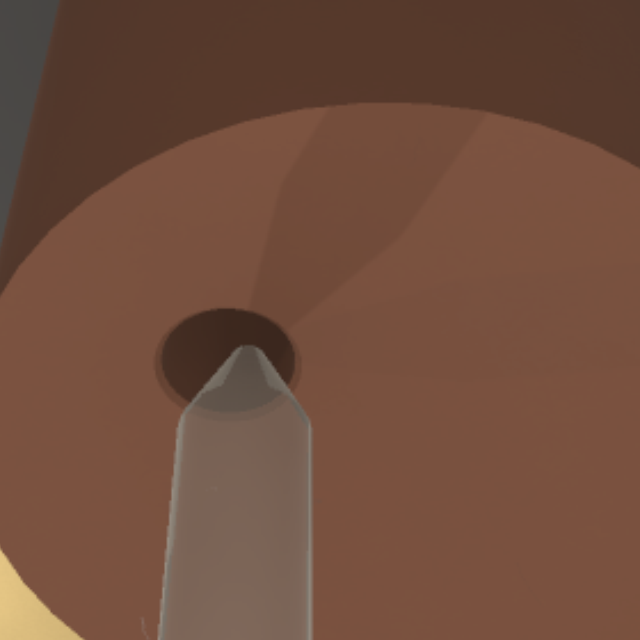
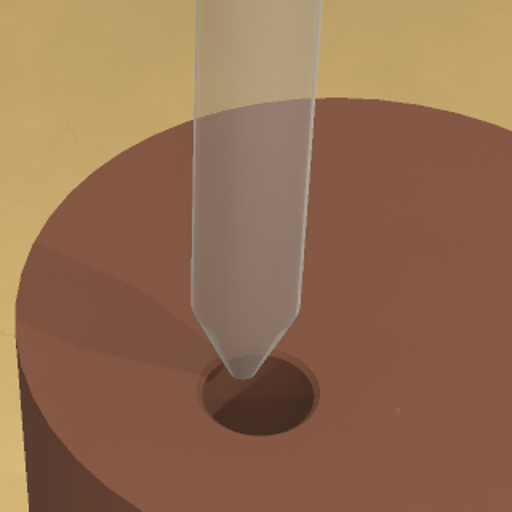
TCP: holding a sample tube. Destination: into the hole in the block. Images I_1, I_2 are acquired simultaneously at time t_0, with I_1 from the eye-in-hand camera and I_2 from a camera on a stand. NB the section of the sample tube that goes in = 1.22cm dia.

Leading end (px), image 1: (248, 357)
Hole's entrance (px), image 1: (228, 365)
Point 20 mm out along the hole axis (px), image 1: (219, 513)
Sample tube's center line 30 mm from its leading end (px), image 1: (237, 592)
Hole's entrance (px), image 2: (258, 390)
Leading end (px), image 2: (242, 370)
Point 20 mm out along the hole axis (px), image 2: (265, 261)
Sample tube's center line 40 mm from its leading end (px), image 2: (254, 90)
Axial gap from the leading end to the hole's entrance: 0.0011 m
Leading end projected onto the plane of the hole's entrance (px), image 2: (242, 377)
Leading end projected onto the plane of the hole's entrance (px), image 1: (248, 350)

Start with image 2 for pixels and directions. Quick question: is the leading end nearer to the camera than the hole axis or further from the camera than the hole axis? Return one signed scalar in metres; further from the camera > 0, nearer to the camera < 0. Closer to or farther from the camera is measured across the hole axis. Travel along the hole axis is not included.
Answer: +0.0020

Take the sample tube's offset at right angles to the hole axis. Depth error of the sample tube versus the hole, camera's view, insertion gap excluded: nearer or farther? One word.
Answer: farther

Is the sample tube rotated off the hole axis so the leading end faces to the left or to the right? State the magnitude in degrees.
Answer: 0.0°

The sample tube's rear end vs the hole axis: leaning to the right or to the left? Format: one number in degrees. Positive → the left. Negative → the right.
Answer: 0.0

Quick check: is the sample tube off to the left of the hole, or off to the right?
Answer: It's off to the left.

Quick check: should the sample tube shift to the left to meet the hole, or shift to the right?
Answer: It should shift to the right.

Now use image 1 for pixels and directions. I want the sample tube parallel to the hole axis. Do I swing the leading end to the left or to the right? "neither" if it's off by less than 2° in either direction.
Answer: neither

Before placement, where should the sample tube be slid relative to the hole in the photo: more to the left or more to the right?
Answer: It should be slid more to the left.
